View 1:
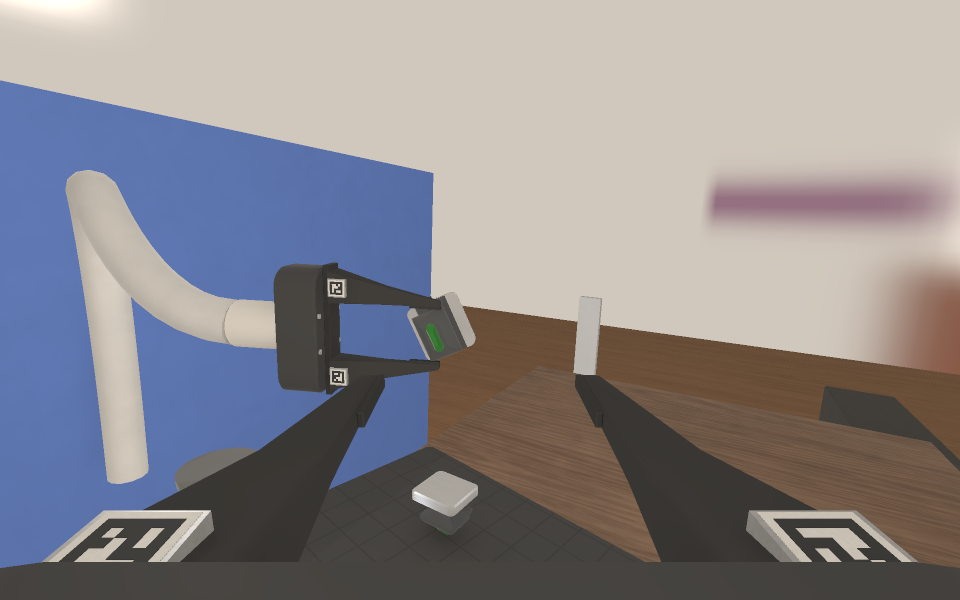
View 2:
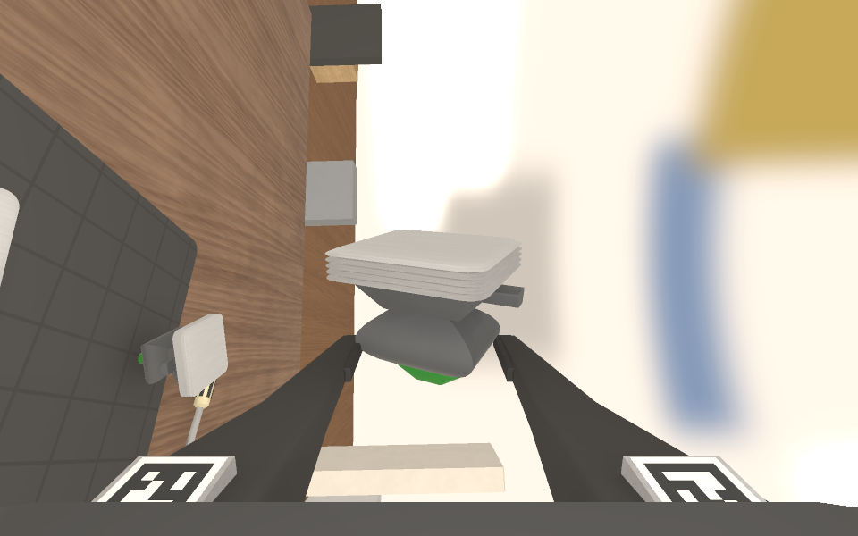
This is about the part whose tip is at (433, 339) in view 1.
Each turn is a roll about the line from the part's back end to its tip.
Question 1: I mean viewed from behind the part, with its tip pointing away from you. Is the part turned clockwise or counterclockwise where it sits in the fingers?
clockwise
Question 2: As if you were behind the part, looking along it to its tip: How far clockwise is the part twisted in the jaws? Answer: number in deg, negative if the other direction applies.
25.4
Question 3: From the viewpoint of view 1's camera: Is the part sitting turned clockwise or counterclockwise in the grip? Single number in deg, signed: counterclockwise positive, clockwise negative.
25.4
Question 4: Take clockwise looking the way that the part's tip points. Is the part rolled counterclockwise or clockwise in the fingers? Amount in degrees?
clockwise, 25.4°
